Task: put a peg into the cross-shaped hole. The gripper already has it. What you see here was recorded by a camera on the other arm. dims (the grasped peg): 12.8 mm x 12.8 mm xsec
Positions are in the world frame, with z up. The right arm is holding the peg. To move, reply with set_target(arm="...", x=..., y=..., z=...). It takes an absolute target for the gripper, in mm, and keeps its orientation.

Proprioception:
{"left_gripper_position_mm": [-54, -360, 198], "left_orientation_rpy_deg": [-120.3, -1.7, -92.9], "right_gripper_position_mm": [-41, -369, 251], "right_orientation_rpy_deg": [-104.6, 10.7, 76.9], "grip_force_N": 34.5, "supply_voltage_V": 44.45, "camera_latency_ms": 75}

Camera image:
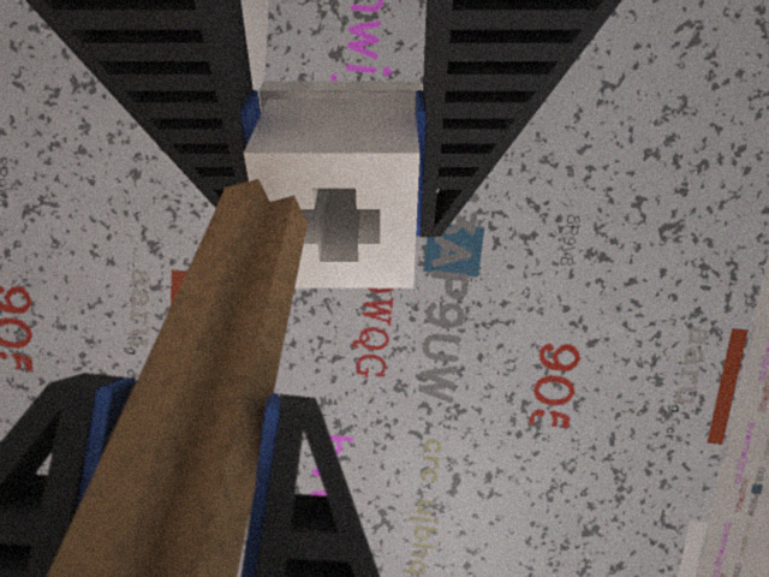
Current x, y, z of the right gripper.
[-41, -369, 251]
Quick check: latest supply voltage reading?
44.45 V
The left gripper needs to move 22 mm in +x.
set_target(arm="left", x=-32, y=-360, z=198)
